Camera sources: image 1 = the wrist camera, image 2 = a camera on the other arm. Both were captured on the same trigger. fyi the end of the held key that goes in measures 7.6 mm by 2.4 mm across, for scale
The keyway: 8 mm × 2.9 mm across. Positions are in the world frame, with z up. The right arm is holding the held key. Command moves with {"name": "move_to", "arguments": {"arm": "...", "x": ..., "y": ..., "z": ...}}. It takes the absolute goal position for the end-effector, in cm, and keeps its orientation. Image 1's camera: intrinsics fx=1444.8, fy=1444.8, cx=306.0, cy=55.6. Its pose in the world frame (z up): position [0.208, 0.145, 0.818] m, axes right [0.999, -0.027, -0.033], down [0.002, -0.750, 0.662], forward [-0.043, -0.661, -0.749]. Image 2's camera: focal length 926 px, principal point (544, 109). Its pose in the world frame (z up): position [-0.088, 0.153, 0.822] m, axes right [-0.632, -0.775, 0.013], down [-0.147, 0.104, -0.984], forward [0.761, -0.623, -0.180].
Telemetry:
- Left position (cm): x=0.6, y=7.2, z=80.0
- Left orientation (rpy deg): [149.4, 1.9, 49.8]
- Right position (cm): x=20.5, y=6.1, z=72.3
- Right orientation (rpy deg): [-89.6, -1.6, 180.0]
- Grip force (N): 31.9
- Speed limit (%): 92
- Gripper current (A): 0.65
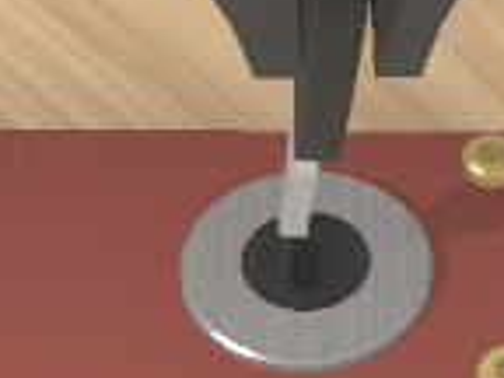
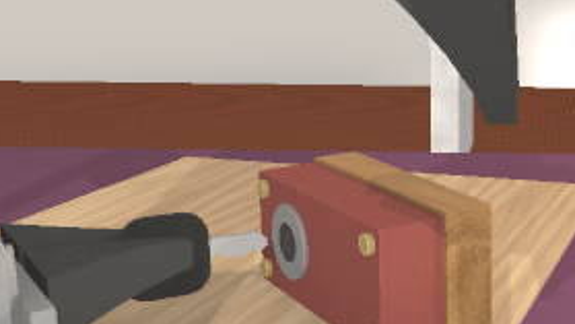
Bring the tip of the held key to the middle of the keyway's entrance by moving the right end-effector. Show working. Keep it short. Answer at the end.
Now at x=20.5, y=6.1, z=72.3
Move by x=0.1, y=-0.8, z=-0.2
x: 20.5 + 0.1 = 20.6
y: 6.1 - 0.8 = 5.3
z: 72.3 - 0.2 = 72.1
So: {"name": "move_to", "arguments": {"arm": "right", "x": 20.6, "y": 5.3, "z": 72.1}}
